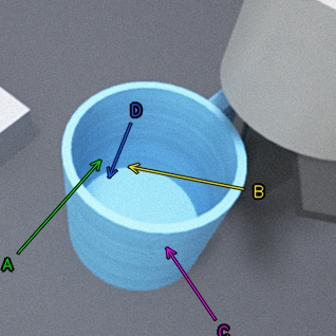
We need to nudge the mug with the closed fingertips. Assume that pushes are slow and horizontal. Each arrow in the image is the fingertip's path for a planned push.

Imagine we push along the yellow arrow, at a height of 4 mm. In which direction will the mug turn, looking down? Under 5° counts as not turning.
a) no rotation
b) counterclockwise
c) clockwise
b
